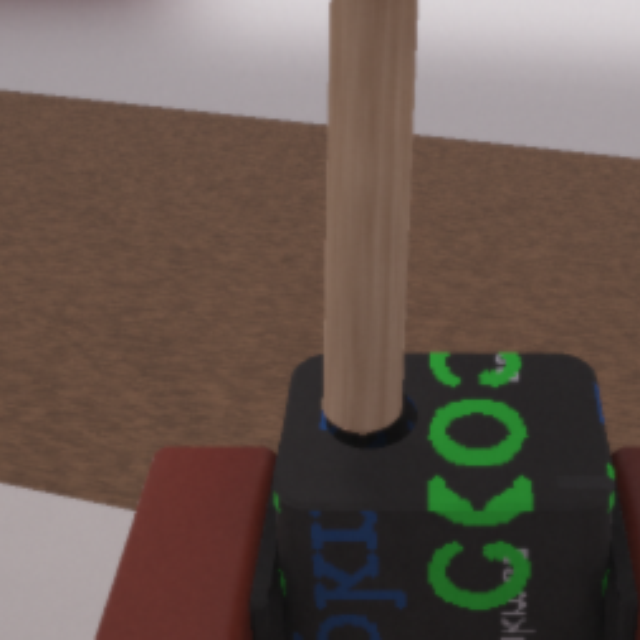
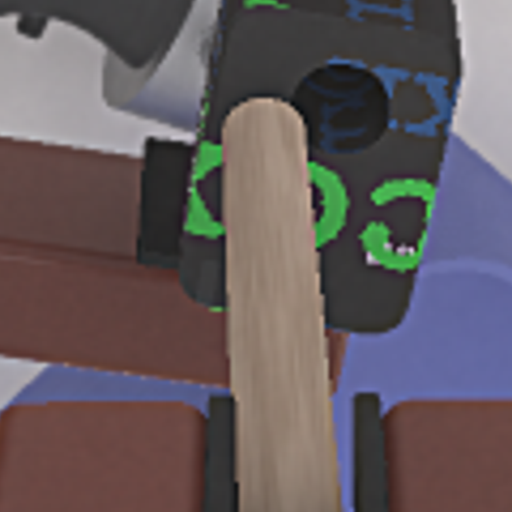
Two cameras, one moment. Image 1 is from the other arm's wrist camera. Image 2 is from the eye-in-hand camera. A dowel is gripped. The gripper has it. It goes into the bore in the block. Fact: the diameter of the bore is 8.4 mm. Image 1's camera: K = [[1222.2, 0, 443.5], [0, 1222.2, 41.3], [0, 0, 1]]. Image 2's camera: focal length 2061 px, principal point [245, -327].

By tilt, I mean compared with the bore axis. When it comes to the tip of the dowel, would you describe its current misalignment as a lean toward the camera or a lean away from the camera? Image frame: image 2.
Toward
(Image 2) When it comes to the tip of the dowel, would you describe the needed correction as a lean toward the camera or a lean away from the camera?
Away
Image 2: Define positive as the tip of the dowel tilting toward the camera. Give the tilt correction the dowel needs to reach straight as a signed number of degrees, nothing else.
-3
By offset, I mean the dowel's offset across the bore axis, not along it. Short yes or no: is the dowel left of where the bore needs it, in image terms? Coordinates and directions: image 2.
Yes
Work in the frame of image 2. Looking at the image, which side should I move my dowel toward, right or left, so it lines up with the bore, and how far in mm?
Right, 6.3 mm
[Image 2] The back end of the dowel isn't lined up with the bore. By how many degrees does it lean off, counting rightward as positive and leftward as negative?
+4°
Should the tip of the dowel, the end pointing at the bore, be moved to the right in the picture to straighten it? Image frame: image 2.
Yes
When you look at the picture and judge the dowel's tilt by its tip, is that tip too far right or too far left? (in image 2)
The tip is too far left.
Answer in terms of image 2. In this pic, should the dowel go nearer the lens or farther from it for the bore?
Farther
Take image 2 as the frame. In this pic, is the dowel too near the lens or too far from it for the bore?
Too near
